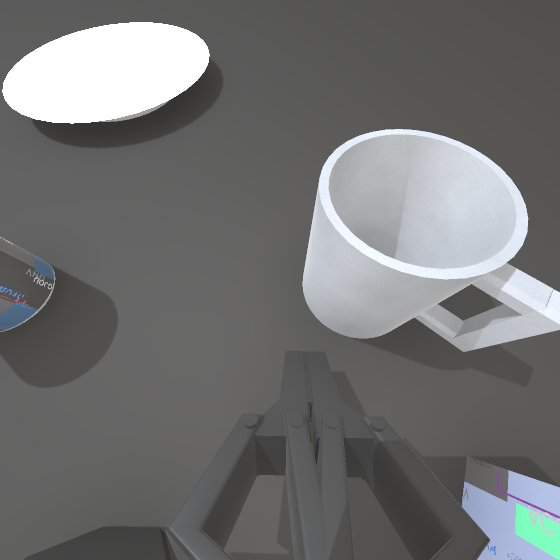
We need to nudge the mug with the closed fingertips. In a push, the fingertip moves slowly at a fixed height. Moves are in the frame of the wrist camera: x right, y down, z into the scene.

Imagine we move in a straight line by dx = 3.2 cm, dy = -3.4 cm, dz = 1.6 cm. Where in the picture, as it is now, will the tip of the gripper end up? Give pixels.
(357, 298)

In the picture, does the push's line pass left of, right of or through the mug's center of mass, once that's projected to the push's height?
Through it

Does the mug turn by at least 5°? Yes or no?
No

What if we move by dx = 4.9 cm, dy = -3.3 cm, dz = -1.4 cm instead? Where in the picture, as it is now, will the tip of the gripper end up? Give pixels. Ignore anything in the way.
(420, 304)
